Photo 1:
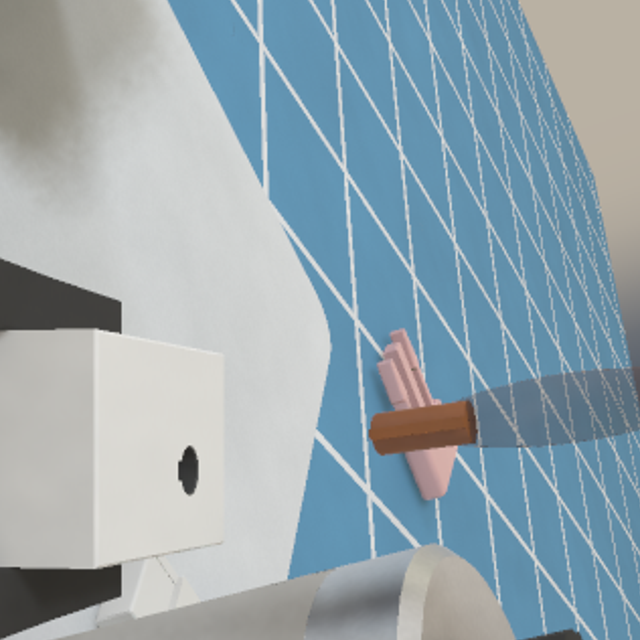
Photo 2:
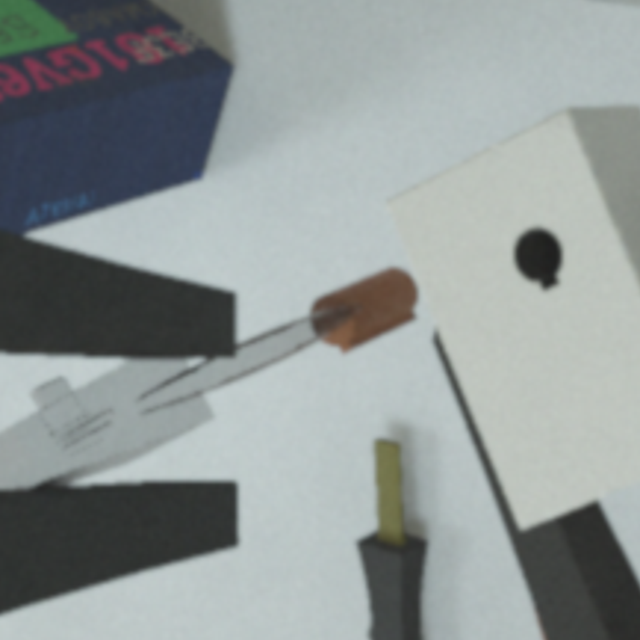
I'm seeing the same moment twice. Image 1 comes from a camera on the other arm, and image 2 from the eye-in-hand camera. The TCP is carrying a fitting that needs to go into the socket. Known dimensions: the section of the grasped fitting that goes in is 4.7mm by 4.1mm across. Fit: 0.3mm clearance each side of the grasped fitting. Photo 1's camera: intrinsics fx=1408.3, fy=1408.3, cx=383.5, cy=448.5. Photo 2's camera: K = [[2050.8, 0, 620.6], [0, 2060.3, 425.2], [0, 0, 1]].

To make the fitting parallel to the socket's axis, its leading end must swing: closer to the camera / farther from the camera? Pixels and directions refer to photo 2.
Farther
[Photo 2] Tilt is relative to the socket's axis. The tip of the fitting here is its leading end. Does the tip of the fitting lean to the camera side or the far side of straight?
It leans to the camera side, by 6°.
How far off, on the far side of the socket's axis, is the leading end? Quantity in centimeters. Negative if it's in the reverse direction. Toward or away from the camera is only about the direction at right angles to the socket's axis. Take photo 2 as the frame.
0.3
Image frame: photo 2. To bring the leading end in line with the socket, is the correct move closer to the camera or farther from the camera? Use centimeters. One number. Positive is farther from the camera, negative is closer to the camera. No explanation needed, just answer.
-0.3
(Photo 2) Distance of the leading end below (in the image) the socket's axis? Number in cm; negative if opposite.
0.1
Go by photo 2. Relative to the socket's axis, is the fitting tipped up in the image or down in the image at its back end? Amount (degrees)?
8° down
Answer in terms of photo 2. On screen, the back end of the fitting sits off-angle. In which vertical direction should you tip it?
Up
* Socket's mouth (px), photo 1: (189, 470)
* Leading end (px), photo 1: (377, 434)
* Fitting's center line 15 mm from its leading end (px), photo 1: (530, 413)
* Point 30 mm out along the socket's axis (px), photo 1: (492, 471)
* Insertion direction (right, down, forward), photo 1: [-0.97, 0.00, 0.22]
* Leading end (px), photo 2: (398, 290)
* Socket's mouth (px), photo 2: (538, 255)
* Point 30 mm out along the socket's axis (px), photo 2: (361, 287)
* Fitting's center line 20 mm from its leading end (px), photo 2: (244, 359)
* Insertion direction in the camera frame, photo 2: [0.40, -0.15, 0.90]
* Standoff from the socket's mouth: 1.9 cm
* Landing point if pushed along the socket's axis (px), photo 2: (505, 270)
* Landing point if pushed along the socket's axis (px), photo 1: (190, 435)
